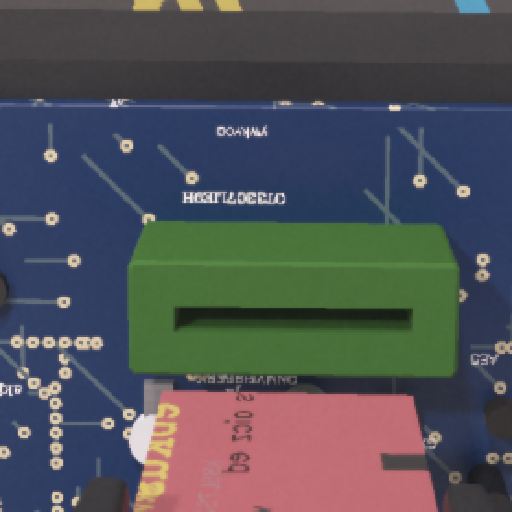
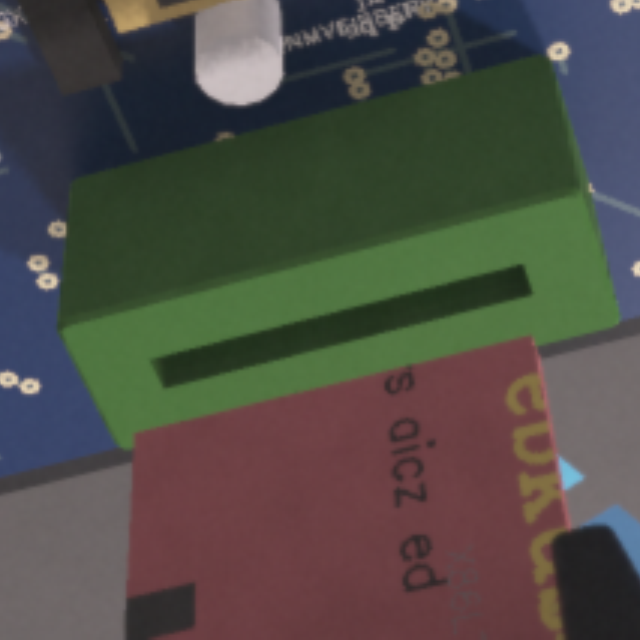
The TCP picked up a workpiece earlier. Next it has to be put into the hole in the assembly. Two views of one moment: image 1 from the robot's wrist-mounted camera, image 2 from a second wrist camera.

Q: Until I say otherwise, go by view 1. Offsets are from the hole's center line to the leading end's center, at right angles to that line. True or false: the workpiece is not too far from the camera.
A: False

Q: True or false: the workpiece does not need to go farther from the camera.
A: True

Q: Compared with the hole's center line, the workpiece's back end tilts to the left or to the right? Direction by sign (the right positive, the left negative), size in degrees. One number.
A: 0

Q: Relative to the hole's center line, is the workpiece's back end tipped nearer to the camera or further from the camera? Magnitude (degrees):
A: 0°
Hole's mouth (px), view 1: [293, 320]
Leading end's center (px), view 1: [287, 402]
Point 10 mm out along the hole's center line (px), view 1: [293, 360]
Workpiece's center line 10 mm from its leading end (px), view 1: [286, 453]
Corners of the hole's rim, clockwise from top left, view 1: [174, 306], [412, 308], [412, 334], [174, 332]
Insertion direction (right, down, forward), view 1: [0.01, -0.13, 0.99]
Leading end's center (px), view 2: [336, 394]
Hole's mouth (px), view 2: [340, 327]
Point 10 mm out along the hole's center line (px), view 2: [348, 449]
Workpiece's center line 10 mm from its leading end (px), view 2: [344, 533]
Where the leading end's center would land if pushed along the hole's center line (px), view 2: [328, 276]
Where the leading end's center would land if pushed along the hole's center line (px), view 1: [287, 360]

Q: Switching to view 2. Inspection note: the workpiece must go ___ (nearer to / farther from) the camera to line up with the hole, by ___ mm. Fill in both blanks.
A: Farther from, 4 mm
